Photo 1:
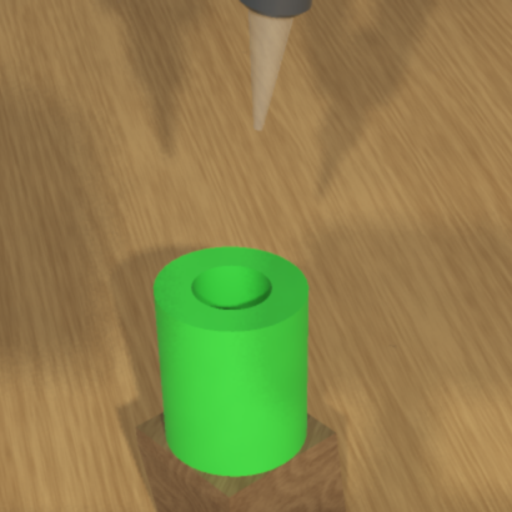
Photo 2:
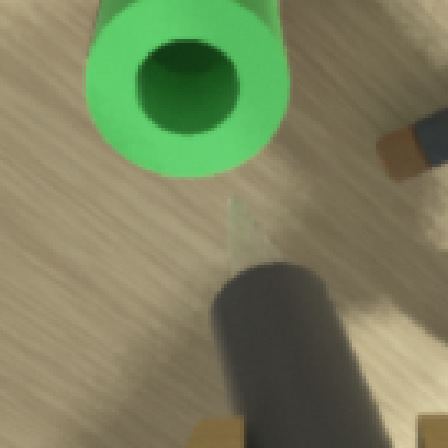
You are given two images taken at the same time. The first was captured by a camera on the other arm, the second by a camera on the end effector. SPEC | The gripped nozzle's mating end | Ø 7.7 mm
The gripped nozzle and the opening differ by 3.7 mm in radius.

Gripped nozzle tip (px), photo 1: [258, 128]
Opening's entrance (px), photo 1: [231, 287]
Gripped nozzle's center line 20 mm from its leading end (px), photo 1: [270, 18]
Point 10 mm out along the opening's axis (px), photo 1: [230, 241]
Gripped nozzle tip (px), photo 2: [234, 199]
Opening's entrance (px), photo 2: [187, 87]
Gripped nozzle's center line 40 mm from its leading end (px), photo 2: [306, 423]
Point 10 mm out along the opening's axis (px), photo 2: [186, 117]
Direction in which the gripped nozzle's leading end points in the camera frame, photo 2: [-0.16, -0.47, 0.87]
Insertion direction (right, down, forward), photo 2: [-0.04, -0.48, 0.88]
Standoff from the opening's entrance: 0.0342 m
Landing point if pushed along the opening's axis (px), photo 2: [228, 82]
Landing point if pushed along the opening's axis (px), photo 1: [260, 294]
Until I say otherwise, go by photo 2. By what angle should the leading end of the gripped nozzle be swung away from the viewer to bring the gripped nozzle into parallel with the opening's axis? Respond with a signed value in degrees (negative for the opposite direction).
0
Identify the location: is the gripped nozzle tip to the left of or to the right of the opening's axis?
Right
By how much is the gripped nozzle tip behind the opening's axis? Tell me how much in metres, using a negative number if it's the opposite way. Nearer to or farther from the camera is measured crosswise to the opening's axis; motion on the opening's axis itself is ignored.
-0.0008
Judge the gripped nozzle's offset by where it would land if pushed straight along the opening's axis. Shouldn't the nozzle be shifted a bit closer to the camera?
No
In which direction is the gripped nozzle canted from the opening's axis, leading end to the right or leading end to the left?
Left
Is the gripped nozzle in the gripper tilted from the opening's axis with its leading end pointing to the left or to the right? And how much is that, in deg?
Left, 7°
